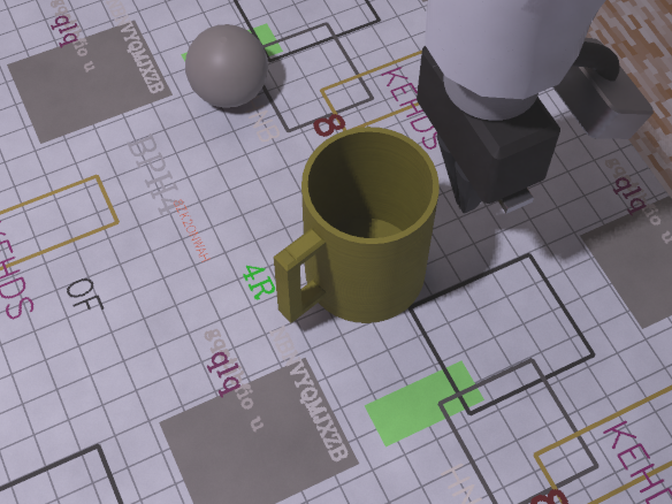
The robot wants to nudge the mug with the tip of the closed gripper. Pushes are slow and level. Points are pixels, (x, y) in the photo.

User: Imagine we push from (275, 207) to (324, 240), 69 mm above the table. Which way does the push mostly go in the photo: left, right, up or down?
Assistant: right

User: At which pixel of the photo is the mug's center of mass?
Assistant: (359, 240)

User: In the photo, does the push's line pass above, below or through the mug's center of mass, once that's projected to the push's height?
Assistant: Below it

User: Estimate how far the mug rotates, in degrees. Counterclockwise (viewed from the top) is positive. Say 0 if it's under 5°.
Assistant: 29
